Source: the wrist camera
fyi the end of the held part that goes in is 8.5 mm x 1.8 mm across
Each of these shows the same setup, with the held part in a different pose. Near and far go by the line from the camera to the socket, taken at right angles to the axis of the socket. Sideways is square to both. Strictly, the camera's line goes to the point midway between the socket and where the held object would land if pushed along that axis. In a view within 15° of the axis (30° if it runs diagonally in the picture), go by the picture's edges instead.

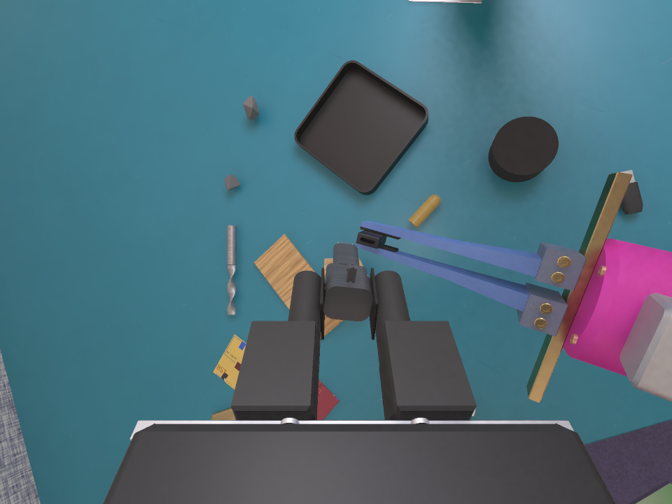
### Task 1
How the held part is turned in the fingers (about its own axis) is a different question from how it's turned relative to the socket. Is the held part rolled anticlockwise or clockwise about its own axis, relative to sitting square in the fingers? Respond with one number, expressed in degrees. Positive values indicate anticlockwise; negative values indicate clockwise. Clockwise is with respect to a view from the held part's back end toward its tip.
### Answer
-6.8
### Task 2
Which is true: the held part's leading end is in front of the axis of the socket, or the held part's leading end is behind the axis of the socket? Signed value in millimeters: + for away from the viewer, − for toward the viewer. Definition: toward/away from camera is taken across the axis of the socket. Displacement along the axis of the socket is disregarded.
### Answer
+8.7
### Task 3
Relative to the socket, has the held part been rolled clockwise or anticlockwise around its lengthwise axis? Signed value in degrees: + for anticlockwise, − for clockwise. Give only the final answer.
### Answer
+2.3
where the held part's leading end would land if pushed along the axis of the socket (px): x=351, y=240
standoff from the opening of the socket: 12.4 mm

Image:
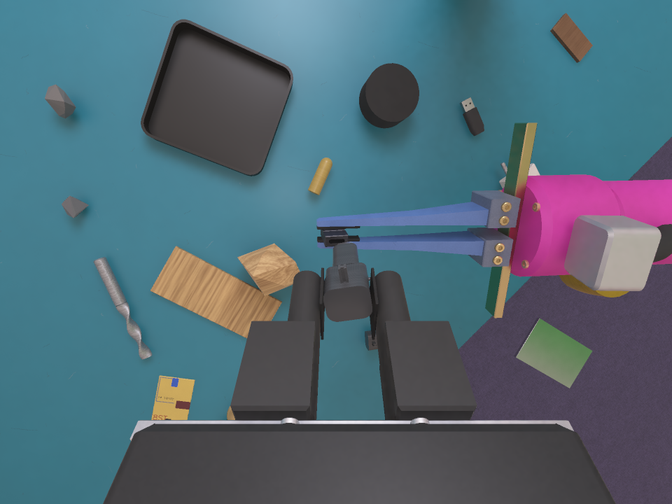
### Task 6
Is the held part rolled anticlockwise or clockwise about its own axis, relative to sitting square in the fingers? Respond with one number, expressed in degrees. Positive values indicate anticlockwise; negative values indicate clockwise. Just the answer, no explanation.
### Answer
+9.6
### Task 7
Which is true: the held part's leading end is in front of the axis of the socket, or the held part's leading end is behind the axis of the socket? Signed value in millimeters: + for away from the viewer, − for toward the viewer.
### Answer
+3.2
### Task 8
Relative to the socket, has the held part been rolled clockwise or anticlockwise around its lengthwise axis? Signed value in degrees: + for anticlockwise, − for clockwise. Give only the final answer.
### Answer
+9.6
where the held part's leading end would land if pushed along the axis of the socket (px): x=344, y=243
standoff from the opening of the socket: 0.9 mm

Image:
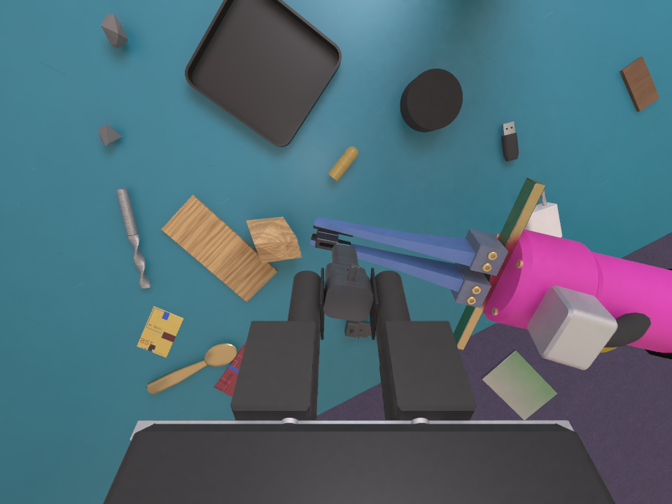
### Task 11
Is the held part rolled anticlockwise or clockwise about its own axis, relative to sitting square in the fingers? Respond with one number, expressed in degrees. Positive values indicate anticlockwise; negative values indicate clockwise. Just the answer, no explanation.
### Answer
-10.6
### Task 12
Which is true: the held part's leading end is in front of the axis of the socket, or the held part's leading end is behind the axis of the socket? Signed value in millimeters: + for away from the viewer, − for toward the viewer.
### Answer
-5.4
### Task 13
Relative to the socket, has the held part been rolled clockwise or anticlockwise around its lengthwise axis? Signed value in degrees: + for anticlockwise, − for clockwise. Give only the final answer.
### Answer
+1.6
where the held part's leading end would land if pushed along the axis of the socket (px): x=343, y=236
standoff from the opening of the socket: 11.5 mm

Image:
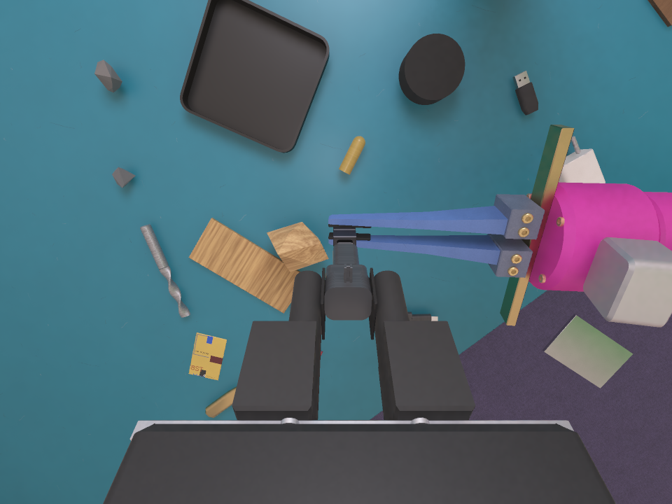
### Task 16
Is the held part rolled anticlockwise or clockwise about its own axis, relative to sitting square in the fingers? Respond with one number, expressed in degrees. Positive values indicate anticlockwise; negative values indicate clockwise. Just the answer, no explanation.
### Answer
0.0
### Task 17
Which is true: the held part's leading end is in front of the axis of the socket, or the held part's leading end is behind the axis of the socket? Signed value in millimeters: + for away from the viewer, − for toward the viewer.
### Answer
0.0
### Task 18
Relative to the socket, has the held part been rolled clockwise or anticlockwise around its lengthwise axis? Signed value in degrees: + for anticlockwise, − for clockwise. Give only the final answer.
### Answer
0.0
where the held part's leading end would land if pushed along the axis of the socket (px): x=344, y=241
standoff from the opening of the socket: 2.6 mm

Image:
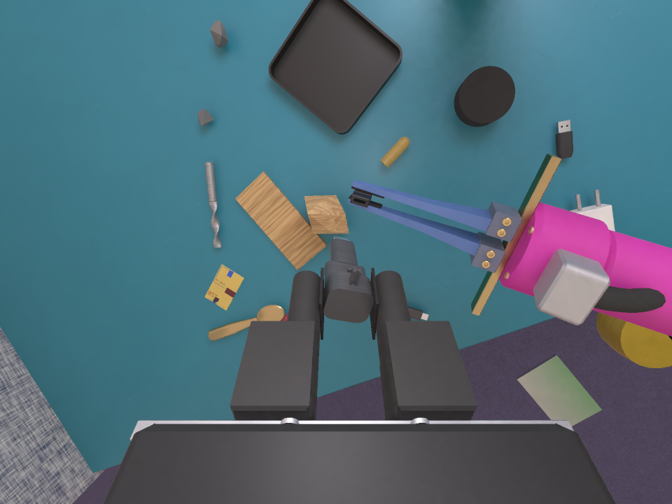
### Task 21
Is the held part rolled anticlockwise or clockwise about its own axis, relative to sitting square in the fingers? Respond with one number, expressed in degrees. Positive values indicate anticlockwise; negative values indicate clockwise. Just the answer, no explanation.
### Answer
-13.9
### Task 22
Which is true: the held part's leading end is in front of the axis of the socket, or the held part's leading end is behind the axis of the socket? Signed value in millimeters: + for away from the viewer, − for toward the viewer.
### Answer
+3.2
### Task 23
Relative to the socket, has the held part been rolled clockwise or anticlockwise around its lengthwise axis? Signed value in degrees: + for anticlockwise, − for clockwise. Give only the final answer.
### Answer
-1.3
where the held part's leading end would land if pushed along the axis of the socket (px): x=358, y=205
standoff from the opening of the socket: 62.6 mm

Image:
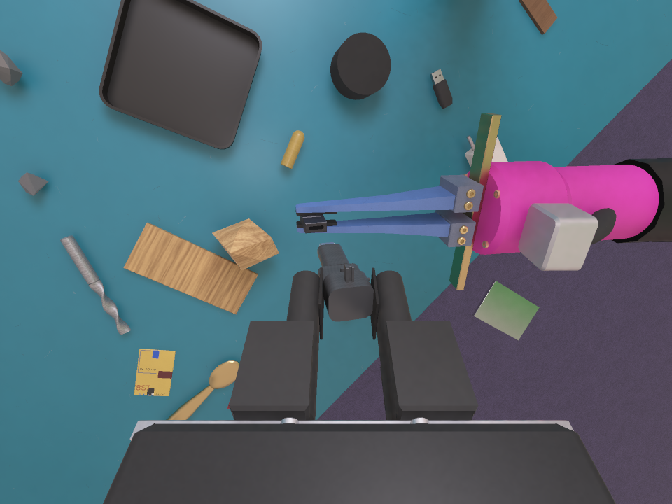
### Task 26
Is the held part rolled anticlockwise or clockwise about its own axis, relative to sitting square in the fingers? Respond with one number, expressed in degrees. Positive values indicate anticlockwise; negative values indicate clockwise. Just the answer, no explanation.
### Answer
-0.1
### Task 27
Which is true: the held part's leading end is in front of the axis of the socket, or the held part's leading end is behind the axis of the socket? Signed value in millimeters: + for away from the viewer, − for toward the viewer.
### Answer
+3.9
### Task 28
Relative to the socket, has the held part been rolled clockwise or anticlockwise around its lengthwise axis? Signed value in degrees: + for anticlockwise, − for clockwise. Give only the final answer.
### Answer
+0.7
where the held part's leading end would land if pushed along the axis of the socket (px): x=320, y=232
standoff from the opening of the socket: 16.3 mm

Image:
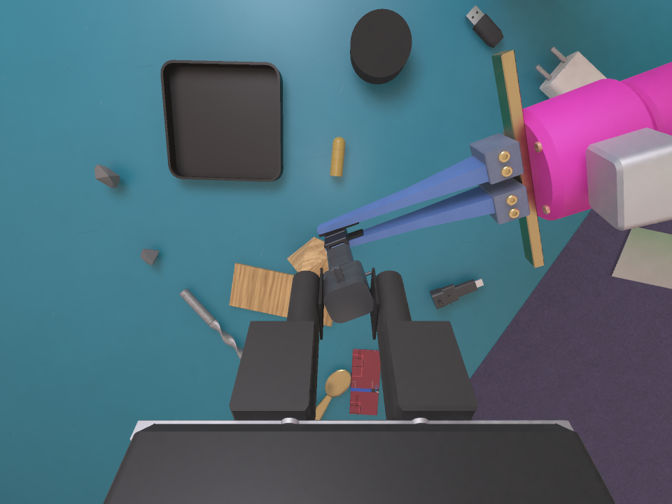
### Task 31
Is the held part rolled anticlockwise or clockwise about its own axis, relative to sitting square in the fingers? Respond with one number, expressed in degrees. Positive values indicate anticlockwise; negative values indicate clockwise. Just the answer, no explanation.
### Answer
+21.1
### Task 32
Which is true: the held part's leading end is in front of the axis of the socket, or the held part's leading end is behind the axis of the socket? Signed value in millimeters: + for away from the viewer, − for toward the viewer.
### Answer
-1.8
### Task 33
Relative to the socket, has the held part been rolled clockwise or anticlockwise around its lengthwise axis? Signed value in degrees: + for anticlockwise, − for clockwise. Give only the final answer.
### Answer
-0.6
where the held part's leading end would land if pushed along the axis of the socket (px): x=337, y=243
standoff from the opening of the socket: 4.2 mm

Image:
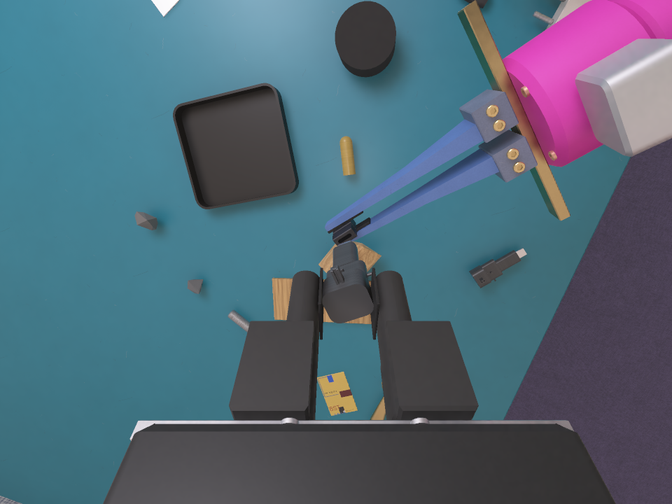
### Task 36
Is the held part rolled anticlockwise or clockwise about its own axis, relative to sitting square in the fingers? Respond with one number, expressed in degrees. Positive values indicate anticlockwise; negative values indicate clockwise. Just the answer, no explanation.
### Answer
+22.0
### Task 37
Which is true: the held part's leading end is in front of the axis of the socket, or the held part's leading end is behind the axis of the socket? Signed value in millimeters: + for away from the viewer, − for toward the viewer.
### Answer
0.0
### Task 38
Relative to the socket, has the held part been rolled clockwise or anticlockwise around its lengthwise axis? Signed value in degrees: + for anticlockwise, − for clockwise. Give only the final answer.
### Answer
-13.0
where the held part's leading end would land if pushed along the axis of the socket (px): x=344, y=238
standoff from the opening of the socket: 7.6 mm
